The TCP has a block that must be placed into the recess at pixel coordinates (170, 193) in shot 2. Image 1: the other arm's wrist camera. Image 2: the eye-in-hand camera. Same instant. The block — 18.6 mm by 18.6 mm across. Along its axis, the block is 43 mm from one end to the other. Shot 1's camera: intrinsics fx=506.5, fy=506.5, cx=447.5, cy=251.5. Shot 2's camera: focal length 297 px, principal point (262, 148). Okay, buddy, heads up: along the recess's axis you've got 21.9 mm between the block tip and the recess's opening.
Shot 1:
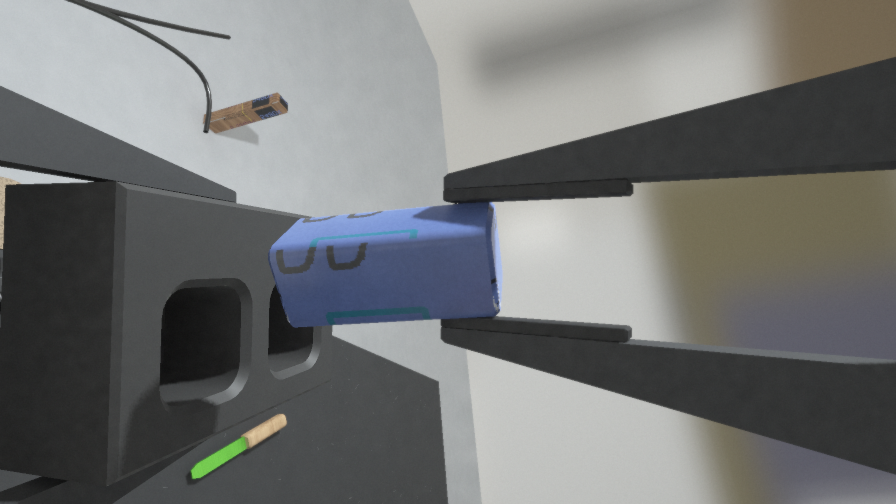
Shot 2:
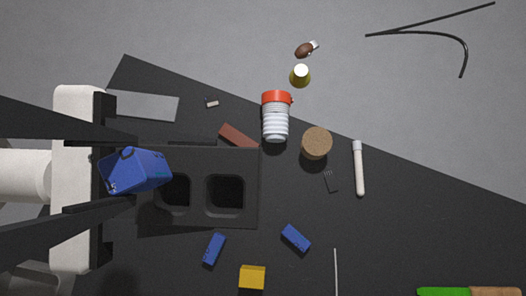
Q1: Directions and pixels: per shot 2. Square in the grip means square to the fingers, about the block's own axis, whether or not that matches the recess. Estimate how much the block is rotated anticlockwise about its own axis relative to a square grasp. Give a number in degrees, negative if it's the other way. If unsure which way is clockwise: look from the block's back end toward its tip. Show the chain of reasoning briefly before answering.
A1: Across its tip, its midline runs from (148, 158) to (159, 184)
Square in the fingers, that would run from (154, 157) to (153, 185)
So it's rolled about 27° anticlockwise
Answer: 27
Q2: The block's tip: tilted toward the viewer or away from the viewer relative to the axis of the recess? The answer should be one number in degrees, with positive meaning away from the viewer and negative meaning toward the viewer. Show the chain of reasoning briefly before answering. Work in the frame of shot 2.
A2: If it were straight, the block would be seen about 24° from end-on
It's seen about 19° from end-on
Its back end leans 24 - 19 = 5° toward the viewer, so its tip points away from the viewer
Answer: 5
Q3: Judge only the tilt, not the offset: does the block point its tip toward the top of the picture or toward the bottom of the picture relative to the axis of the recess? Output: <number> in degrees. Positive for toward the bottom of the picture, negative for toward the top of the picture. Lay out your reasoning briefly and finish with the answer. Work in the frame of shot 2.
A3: Tip at (154, 171)
30 mm back along its center line: (133, 171)
If it were straight, that would be at (128, 176)
The difference has a component of 3.7 px toward the top of the picture
At about 2.01 px/mm, that's 3.7 / 2.01 = 1.8 mm
Its back end leans asin(1.8 / 30) = 3° that way, so its tip points toward the bottom of the picture
Answer: 3
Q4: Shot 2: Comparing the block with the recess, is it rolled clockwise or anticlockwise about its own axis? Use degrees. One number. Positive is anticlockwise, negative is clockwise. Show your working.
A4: Across its tip, its midline runs from (148, 158) to (159, 184)
Matched to the recess, that would run from (154, 157) to (153, 185)
So it's rolled about 27° anticlockwise
Answer: 27
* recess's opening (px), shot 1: (211, 343)
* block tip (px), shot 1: (294, 271)
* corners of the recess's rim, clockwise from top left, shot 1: (169, 289), (248, 284), (245, 386), (166, 415)
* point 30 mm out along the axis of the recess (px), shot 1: (332, 351)
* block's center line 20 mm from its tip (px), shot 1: (385, 264)
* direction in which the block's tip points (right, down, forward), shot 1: [-0.98, 0.08, 0.17]
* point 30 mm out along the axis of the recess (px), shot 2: (151, 202)
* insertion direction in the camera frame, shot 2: [0.06, -0.01, 1.00]
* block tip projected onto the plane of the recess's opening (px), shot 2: (167, 168)
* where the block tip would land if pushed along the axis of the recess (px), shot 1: (207, 269)
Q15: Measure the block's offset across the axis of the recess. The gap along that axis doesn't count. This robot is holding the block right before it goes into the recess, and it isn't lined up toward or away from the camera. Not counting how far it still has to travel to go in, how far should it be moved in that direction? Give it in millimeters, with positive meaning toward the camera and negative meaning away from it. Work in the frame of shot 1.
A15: -4.1 mm
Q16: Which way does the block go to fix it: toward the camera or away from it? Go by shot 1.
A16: Away from the camera, 4.1 mm.
